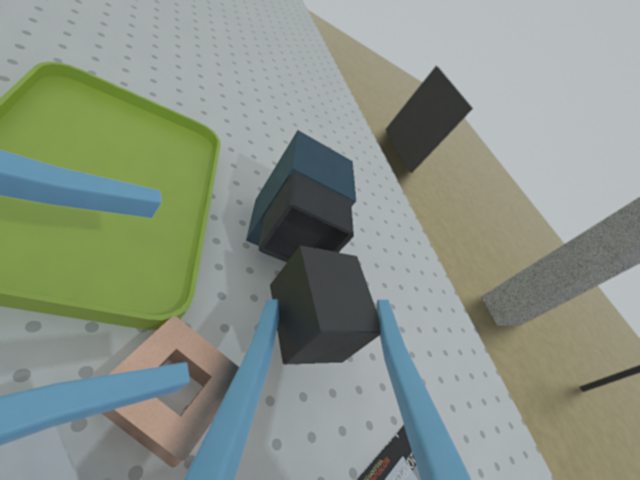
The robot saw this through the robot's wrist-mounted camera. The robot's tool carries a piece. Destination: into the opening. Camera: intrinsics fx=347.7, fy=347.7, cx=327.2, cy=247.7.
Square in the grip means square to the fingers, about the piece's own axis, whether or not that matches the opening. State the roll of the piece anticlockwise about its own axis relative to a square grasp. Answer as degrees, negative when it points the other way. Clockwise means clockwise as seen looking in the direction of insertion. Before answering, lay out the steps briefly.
Across its leading end, its midline runs from (284, 265) to (338, 272)
Square in the fingers, that would run from (281, 275) to (343, 263)
So it's rolled about 32° clockwise
Final answer: -32

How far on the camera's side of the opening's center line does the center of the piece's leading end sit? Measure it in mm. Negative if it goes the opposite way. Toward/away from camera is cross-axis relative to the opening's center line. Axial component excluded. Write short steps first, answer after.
Leading end at (312, 269), opening at (305, 242)
Gap along the axis ≈ 21.4 mm
Pushed straight in, it lands at (314, 240)
Its miss has a component of 2.2 px nearer to the camera
Scale that way ≈ 1.24 px/mm
Offset = 2.2 / 1.24 = 1.8 mm
Final answer: 1.8

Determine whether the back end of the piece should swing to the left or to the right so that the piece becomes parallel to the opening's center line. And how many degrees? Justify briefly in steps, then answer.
Leading end at (312, 269)
30 mm back along its center line: (326, 320)
If it were straight, that would be at (311, 318)
The difference has a component of 15.4 px to the right
At about 2.11 px/mm, that's 15.4 / 2.11 = 7.3 mm
Its back end leans asin(7.3 / 30) = 14° that way, so its leading end points to the left
Final answer: 14° left

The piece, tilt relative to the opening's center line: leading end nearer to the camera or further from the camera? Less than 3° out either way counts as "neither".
Nearer

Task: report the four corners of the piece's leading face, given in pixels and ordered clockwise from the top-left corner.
(300, 245), (355, 255), (323, 288), (271, 283)

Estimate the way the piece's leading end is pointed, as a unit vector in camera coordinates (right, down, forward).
[-0.23, -0.79, 0.57]

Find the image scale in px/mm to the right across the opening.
1.7

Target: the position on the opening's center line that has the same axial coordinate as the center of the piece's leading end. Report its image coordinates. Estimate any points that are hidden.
(303, 271)
